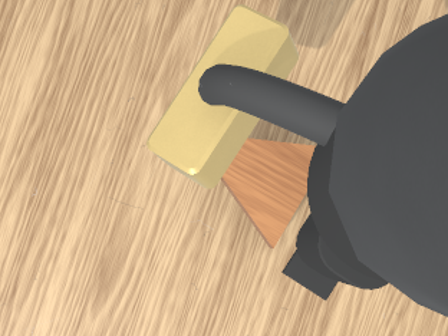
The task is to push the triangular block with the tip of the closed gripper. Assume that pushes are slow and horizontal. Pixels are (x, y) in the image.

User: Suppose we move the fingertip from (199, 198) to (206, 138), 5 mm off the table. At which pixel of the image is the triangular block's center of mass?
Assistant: (263, 177)

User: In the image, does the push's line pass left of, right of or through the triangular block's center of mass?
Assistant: Left of it

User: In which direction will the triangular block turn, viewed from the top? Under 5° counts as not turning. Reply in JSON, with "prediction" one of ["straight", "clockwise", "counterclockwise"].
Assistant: {"prediction": "clockwise"}
